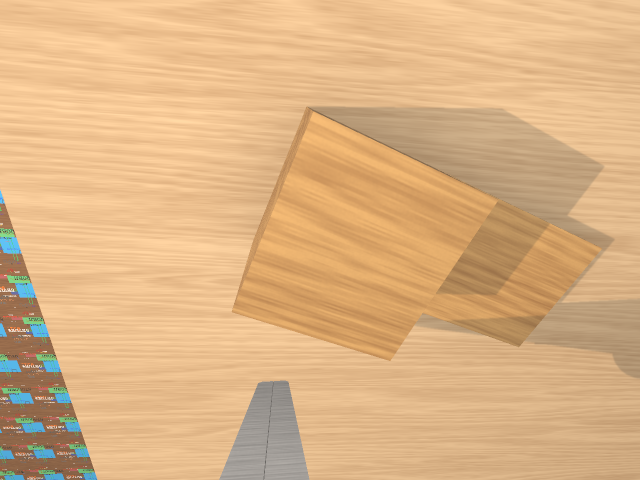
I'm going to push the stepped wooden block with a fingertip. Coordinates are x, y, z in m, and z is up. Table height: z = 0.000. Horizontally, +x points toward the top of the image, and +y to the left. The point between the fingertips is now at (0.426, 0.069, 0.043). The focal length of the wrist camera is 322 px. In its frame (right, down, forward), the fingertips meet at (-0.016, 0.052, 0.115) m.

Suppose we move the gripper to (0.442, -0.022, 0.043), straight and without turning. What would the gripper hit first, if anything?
Nothing

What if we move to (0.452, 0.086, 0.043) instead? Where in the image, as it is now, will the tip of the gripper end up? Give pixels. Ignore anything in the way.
(216, 331)
